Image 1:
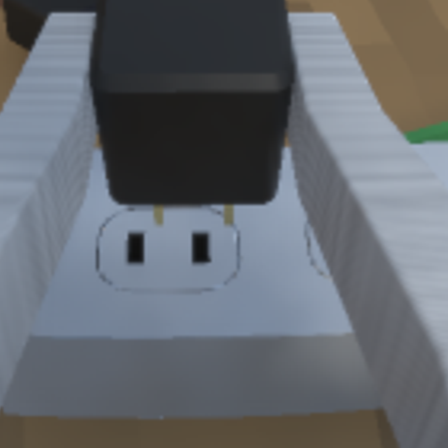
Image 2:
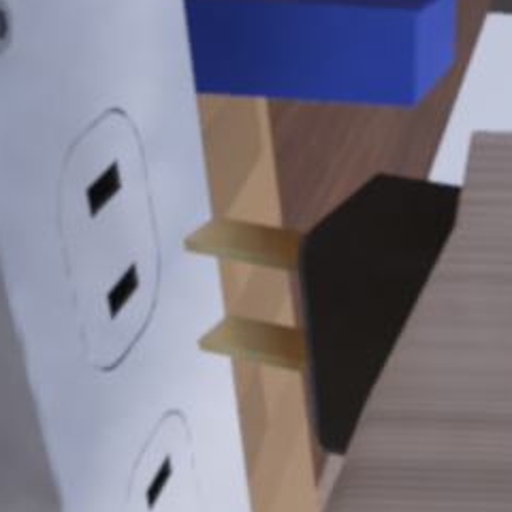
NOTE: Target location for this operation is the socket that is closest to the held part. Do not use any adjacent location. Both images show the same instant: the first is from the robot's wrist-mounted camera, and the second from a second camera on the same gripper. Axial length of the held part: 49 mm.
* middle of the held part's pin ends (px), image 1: [193, 212]
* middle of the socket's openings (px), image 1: [168, 247]
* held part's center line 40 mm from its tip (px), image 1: [191, 72]
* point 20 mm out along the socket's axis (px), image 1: [166, 172]
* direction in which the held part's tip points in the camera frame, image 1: [0.01, 0.66, 0.75]
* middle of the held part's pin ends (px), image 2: [204, 283]
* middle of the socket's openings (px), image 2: [114, 240]
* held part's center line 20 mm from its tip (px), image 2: [364, 314]
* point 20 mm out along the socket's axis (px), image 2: [291, 252]
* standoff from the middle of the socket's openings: 9 mm
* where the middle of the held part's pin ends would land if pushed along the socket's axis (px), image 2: [122, 277]
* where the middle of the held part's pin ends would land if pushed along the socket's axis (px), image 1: [193, 246]
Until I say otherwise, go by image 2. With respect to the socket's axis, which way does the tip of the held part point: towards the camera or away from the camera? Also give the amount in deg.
away, 13 degrees
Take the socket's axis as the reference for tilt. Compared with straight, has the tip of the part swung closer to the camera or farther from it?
farther
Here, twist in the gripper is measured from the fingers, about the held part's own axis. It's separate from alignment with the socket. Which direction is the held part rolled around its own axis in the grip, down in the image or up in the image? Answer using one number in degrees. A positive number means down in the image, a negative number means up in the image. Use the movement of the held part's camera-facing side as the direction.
0
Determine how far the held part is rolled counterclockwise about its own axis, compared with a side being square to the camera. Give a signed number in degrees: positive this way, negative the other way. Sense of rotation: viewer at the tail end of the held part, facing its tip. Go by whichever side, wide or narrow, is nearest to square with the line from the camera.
33
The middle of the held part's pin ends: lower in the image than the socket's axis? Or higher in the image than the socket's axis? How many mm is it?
lower, 4 mm
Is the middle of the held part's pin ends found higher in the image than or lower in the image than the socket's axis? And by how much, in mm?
lower, 4 mm
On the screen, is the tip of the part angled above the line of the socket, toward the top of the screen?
Yes
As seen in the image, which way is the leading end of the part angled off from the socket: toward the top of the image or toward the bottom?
top
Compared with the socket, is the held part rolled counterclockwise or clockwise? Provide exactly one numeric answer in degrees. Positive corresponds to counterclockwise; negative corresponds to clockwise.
-1
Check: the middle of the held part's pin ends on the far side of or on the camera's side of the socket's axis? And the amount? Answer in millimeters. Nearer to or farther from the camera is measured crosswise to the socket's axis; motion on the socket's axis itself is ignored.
far side, 3 mm
